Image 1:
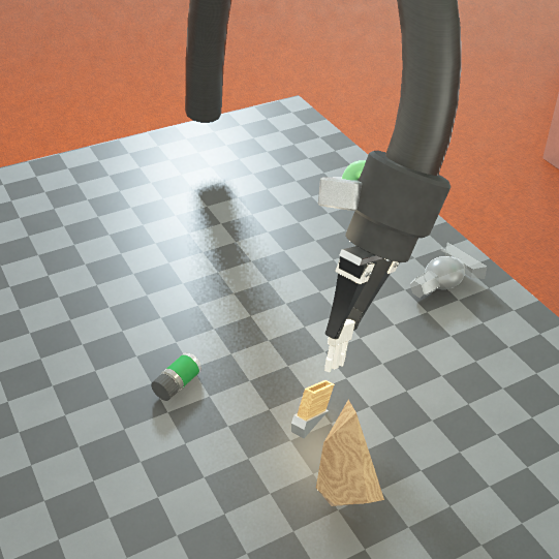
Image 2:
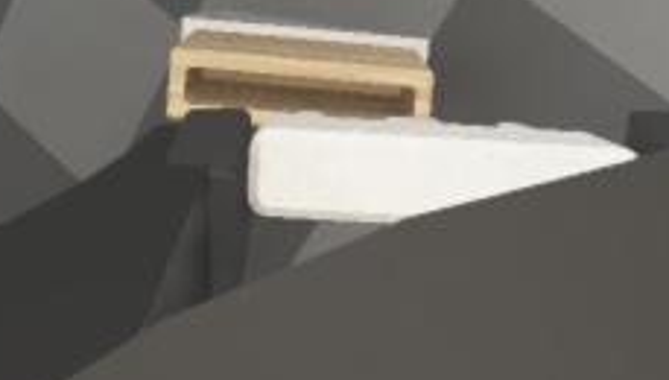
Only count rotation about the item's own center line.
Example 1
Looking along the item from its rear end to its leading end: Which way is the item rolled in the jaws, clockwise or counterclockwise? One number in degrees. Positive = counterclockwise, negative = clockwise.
-3
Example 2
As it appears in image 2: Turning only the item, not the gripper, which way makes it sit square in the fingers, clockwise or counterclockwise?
Counterclockwise
